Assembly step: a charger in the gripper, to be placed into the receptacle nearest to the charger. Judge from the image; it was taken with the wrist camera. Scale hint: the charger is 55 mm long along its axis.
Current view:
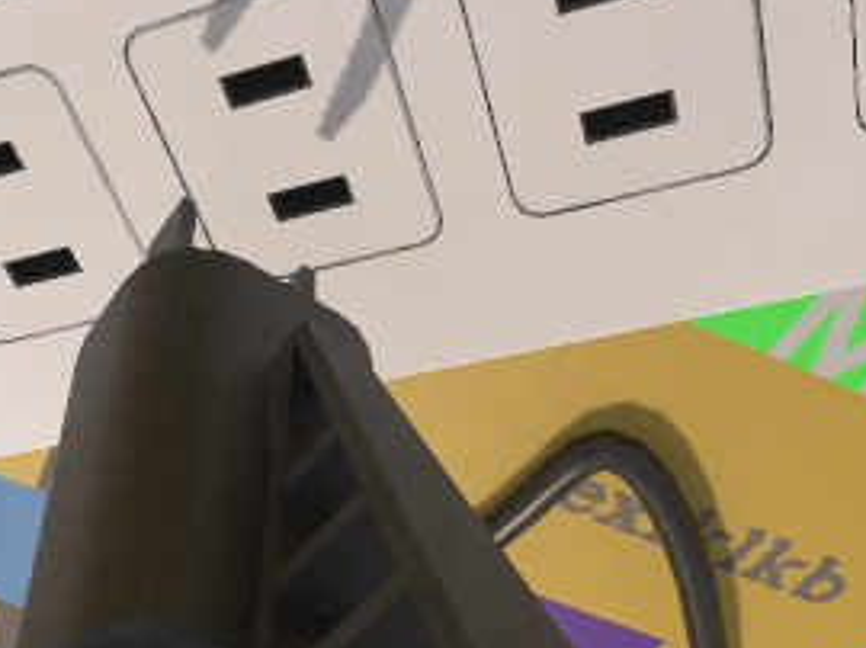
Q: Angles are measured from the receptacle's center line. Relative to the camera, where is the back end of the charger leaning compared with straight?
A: Toward the camera
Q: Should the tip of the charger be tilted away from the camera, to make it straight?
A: No
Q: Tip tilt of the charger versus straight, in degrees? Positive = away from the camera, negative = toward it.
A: +4°
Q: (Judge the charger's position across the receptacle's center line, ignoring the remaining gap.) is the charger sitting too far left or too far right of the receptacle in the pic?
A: too far left
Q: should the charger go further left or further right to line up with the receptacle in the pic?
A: further right
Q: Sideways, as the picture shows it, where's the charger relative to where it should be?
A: Too far left
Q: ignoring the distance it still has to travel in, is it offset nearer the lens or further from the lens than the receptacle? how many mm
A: further from the lens, 6.4 mm
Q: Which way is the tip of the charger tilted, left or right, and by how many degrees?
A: Left, 5 degrees
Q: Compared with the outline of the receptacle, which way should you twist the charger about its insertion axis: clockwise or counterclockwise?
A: Twist it clockwise.
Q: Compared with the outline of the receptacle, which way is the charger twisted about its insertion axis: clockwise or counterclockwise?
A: It's twisted counterclockwise.
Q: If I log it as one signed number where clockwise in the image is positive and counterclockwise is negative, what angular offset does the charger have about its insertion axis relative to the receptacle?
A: -36°
